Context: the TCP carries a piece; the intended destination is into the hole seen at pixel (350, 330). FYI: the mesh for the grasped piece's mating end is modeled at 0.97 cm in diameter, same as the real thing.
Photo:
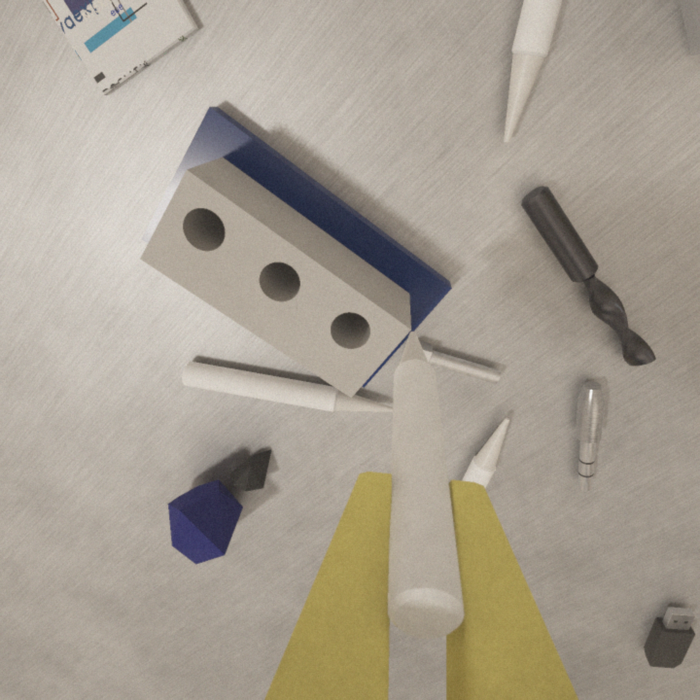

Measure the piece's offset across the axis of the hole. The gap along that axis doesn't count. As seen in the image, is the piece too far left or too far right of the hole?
Too far right

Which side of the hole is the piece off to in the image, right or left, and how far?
Right, 20 mm

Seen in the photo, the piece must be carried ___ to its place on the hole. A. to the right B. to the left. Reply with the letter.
B

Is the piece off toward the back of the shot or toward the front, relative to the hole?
Toward the front

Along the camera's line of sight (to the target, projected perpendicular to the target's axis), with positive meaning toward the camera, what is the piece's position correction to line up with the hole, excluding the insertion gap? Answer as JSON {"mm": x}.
{"mm": -5}

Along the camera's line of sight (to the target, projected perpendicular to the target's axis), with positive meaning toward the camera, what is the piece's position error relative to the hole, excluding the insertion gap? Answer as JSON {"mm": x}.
{"mm": 5}
